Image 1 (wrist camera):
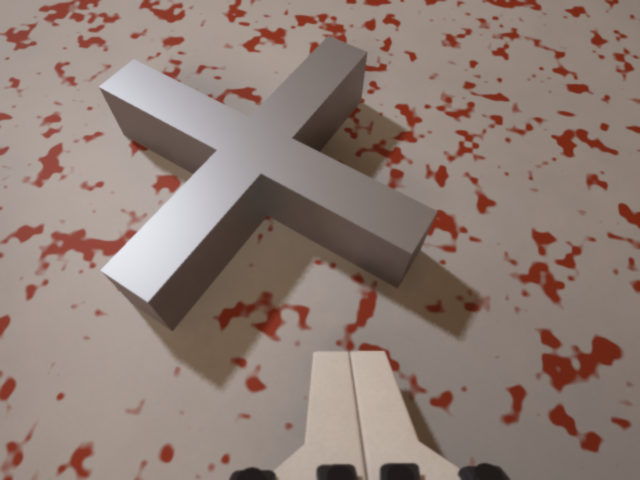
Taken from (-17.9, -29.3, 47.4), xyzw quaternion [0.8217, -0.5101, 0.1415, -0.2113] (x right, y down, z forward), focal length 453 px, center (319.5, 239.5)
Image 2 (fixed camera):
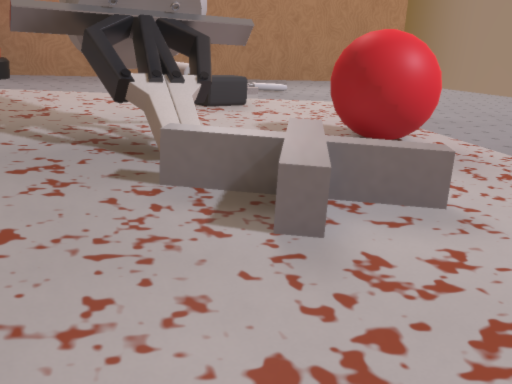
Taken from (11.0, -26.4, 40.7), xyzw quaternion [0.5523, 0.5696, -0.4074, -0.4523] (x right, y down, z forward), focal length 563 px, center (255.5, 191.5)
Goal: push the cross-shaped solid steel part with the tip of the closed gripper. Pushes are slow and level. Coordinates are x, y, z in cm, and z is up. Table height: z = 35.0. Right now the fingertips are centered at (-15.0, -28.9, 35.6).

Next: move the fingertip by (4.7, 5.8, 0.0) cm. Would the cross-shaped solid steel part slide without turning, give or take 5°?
Yes

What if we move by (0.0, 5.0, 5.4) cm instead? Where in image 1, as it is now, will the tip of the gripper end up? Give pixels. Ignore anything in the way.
(113, 171)
